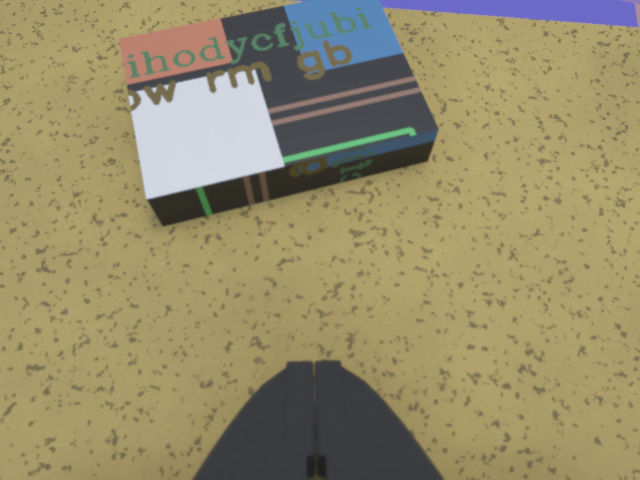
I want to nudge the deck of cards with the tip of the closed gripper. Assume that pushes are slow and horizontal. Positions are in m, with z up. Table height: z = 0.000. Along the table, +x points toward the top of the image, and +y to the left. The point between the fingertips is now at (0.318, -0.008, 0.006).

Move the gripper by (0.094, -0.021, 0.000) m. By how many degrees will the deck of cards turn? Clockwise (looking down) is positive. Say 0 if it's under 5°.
-37

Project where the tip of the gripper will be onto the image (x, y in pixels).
(382, 73)
